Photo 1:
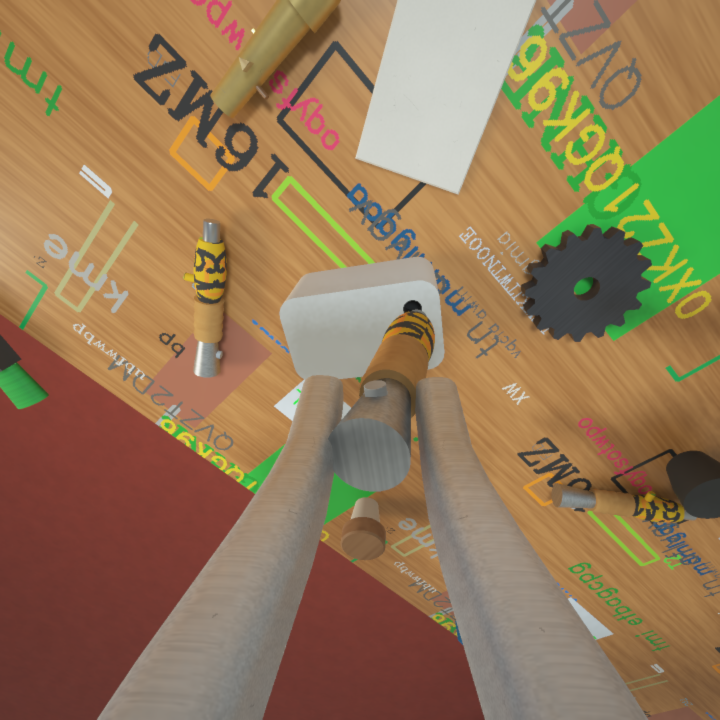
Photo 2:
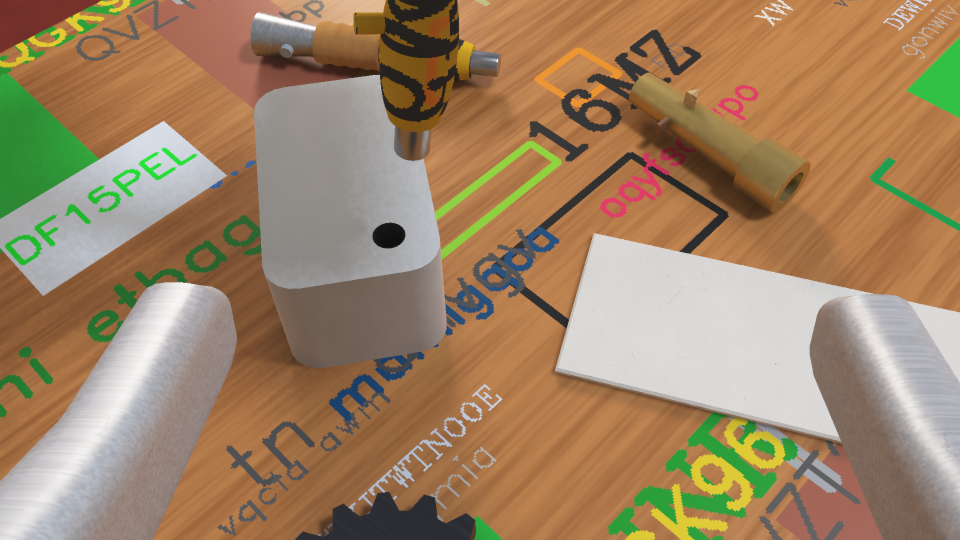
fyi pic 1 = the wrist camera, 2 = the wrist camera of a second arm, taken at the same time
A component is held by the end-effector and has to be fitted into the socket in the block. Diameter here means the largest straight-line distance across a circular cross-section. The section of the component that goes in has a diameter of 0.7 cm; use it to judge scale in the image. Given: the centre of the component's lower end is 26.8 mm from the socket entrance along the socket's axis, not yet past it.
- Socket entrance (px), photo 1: x=412, y=308
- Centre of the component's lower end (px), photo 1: x=416, y=320
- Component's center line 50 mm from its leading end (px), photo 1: x=392, y=385
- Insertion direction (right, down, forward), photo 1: [0.09, -0.50, 0.86]
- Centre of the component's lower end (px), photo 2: x=411, y=149
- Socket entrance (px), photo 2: x=388, y=235
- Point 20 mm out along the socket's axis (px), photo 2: x=379, y=172
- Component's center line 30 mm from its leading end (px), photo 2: x=421, y=9
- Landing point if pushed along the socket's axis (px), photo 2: x=421, y=236
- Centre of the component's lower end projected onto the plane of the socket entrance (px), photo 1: x=415, y=291
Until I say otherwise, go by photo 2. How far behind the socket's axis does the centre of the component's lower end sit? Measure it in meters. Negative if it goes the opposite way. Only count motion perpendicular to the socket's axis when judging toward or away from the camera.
-0.001
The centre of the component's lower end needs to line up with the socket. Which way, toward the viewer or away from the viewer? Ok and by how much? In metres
Away, 0.001 m
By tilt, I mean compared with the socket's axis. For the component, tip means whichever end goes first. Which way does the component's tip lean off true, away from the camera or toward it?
Toward
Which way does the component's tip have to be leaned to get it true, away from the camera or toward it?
Away
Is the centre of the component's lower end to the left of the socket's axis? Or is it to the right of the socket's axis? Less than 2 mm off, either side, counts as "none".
Right
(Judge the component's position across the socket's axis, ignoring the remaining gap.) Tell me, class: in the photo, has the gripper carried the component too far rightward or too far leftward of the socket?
It has carried it too far rightward.
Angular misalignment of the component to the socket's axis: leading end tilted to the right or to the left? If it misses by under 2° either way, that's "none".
Left
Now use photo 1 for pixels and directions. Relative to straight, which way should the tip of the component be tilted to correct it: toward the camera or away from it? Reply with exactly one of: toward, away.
toward
